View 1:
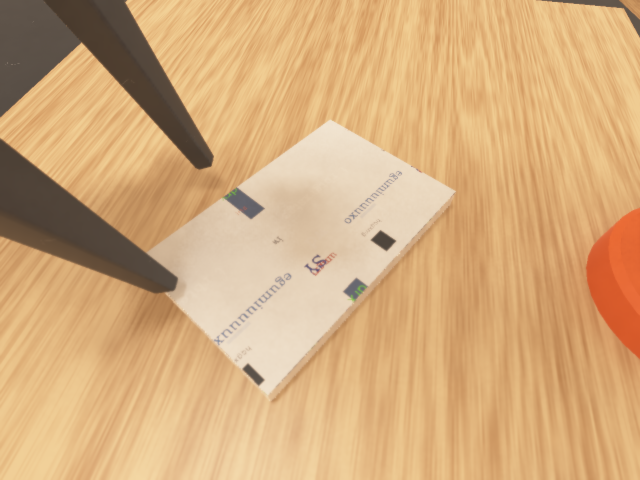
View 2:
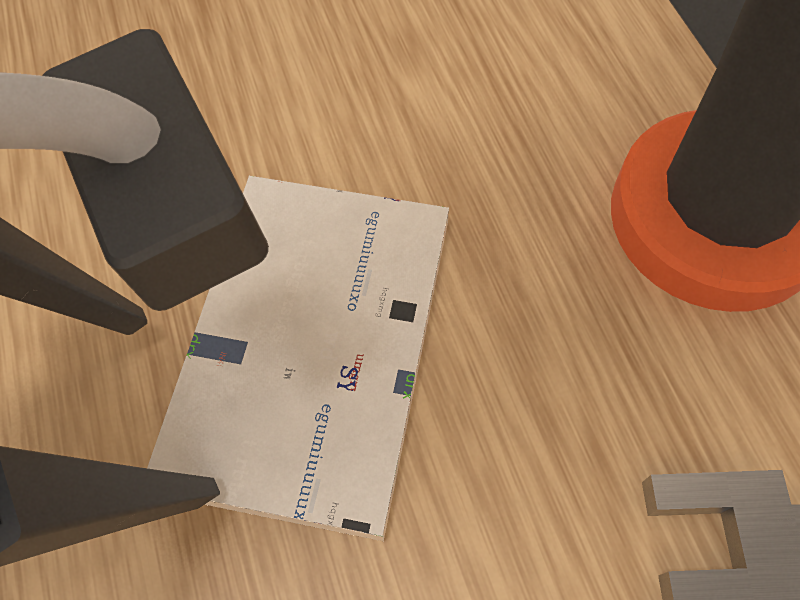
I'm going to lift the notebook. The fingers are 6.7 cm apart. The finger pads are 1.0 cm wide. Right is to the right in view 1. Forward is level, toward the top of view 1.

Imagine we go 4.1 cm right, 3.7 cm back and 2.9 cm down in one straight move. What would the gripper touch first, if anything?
The notebook
